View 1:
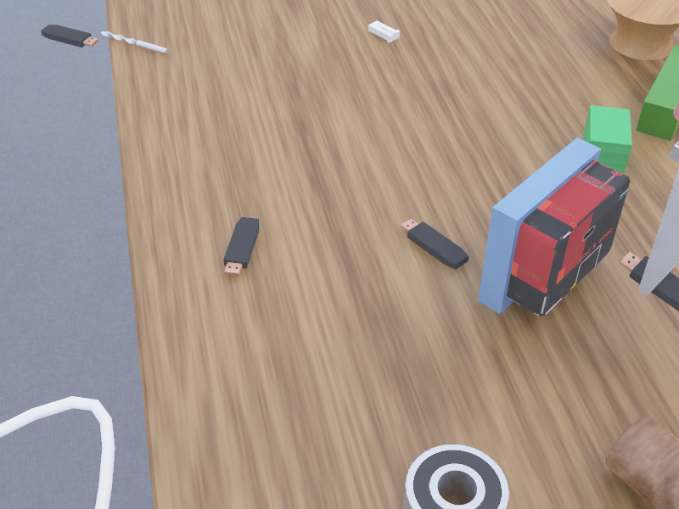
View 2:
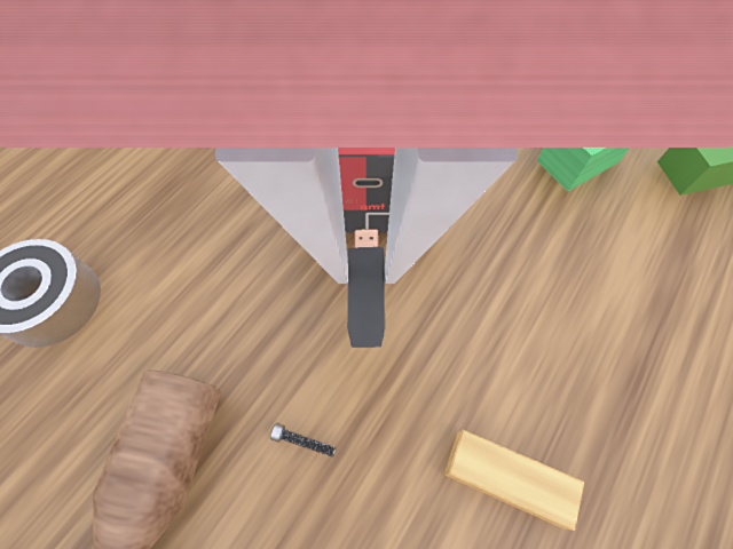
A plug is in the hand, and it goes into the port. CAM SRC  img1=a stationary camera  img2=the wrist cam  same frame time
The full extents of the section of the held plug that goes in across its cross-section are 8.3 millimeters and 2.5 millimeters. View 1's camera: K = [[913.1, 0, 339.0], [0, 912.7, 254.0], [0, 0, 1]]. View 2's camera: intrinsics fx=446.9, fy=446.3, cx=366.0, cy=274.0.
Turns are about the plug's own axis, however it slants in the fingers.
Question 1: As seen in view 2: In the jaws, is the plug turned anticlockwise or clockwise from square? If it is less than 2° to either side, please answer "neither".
Anticlockwise
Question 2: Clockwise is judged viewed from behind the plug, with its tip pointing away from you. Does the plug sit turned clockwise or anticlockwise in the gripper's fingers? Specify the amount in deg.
6° anticlockwise
